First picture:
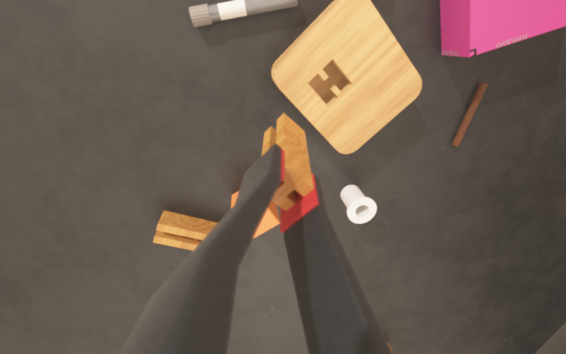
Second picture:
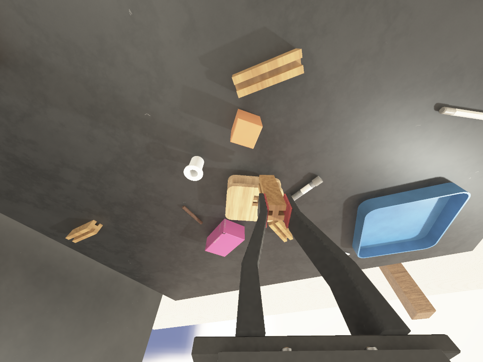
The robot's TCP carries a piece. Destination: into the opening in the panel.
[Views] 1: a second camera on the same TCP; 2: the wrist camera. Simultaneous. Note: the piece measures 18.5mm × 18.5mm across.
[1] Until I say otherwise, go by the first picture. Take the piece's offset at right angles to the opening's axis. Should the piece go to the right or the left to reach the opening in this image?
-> The right

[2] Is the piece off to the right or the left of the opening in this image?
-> The left

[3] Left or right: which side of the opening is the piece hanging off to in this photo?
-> left

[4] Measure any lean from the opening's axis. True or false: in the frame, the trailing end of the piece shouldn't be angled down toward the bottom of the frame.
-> True

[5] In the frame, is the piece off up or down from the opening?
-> down

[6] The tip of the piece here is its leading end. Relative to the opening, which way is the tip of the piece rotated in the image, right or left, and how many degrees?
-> Right, 7.2 degrees

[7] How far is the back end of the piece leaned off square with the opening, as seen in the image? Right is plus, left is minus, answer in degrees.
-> -7.2°

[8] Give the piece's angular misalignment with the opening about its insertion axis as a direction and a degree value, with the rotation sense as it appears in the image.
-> anticlockwise 4.2 deg
